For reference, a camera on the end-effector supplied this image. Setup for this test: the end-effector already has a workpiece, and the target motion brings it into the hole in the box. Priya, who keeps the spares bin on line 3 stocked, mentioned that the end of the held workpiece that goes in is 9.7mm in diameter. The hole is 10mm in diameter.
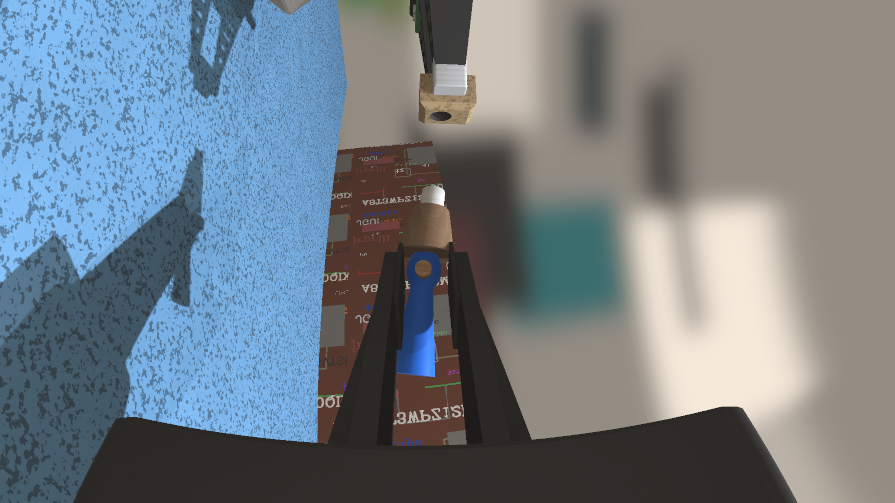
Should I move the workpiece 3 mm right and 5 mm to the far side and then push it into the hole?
No. That move goes the wrong way. Swing the workpiece's rear end 6.4° right and 13.3° to the far side, pivoting on its tip. Shift the workpiece 3 mm right and 5 mm to the near side. Then slide it straight in.

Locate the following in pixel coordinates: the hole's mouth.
(440, 116)

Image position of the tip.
(433, 190)

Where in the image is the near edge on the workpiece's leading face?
(433, 185)

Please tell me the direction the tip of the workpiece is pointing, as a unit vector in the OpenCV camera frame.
[0.10, -0.94, 0.34]

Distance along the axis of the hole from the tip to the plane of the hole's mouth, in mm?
32 mm

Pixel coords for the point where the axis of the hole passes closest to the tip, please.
(441, 187)

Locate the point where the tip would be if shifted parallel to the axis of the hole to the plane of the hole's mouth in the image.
(432, 120)
